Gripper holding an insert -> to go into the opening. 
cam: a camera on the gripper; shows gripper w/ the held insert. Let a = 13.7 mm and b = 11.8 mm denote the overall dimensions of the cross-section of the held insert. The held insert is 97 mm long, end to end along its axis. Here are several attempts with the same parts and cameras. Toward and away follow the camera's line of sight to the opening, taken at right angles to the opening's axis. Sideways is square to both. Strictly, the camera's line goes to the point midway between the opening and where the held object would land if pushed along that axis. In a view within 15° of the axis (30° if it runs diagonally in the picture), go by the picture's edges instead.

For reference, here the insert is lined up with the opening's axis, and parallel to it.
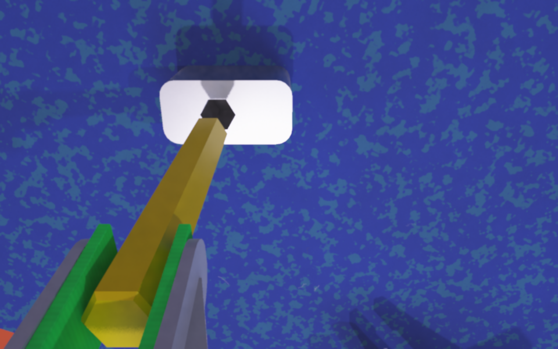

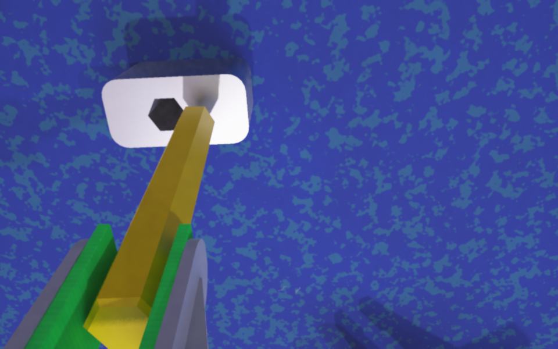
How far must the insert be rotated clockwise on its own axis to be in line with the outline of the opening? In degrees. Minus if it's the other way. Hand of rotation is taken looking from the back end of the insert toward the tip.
-3
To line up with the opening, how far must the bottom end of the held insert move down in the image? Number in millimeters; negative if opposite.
+1
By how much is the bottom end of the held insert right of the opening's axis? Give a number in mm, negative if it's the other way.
+13
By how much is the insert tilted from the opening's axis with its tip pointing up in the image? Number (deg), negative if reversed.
+2
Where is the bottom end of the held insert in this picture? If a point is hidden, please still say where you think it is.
(196, 121)
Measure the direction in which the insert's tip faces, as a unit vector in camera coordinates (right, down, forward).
[-0.05, -0.46, 0.89]

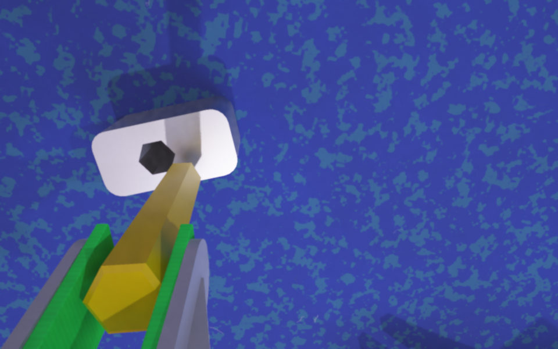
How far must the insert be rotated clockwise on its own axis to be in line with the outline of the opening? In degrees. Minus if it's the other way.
-11
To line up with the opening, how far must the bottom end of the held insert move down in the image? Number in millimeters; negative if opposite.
-5
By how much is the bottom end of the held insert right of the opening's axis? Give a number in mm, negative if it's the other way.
+12
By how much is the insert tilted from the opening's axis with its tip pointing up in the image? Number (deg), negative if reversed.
-8
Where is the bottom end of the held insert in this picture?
(183, 177)
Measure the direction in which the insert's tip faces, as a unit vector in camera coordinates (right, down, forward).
[-0.13, -0.20, 0.97]

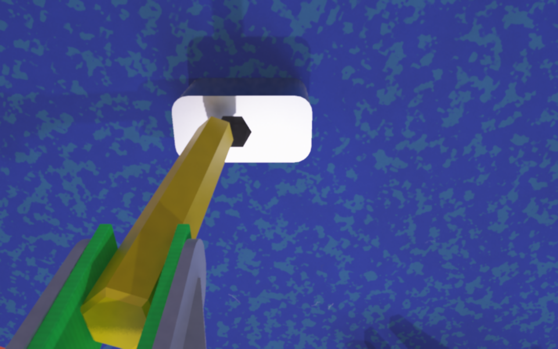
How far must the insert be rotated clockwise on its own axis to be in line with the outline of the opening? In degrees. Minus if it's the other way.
-20
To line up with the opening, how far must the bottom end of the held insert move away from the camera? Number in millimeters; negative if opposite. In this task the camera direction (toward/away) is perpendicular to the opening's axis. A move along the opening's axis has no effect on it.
+1
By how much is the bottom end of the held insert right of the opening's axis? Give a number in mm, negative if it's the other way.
-6
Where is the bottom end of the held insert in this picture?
(216, 132)
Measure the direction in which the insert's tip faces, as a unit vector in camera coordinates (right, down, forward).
[0.03, -0.41, 0.91]

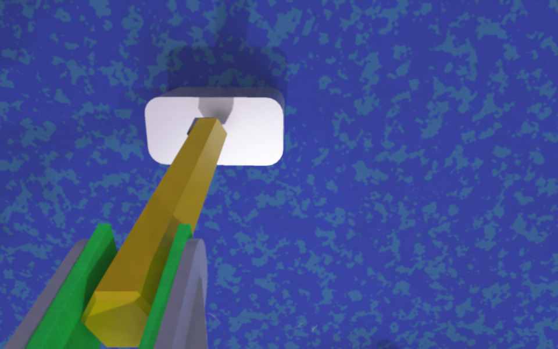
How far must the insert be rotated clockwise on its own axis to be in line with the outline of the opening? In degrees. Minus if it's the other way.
0
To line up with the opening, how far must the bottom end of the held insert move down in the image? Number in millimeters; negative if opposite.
+3
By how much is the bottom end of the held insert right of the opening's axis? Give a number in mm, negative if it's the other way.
+4
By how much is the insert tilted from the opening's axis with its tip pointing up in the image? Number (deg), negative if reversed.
+6
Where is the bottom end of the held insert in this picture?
(209, 132)
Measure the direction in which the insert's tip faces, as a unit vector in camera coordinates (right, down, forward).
[0.00, -0.41, 0.91]

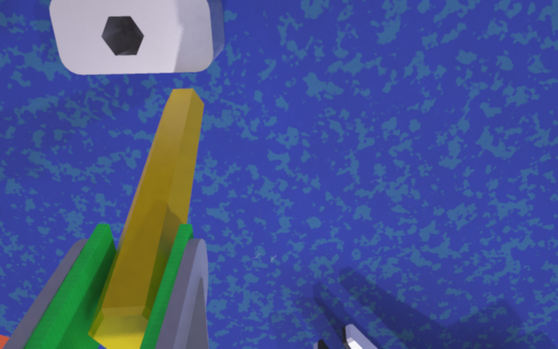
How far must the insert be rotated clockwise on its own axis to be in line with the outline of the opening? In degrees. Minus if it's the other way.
-2
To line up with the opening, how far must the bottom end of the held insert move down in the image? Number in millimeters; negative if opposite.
-22
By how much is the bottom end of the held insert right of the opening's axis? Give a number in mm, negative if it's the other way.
+21
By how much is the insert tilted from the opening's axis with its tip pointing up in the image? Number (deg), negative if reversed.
+8
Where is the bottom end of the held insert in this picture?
(185, 103)
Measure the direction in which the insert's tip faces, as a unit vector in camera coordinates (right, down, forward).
[-0.09, -0.54, 0.84]

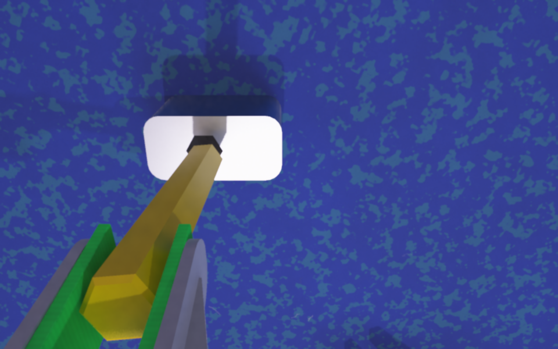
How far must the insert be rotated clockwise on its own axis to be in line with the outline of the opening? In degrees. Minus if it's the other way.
+4
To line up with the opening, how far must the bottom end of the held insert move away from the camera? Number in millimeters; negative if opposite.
+2
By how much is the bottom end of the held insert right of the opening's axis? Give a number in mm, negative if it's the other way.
+2
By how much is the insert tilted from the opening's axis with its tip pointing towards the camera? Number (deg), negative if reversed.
-7
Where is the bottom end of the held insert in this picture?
(205, 159)
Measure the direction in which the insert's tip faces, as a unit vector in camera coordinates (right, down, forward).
[-0.02, -0.28, 0.96]

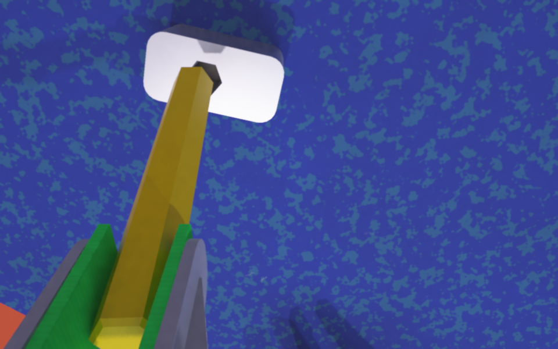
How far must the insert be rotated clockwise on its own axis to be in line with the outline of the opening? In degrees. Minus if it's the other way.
+13
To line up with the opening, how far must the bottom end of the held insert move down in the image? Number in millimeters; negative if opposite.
+4
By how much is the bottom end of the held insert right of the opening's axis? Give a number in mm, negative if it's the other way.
+1
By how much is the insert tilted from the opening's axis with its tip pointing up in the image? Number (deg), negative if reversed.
+14
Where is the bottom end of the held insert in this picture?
(193, 81)
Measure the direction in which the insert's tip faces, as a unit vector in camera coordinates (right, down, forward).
[-0.04, -0.62, 0.78]
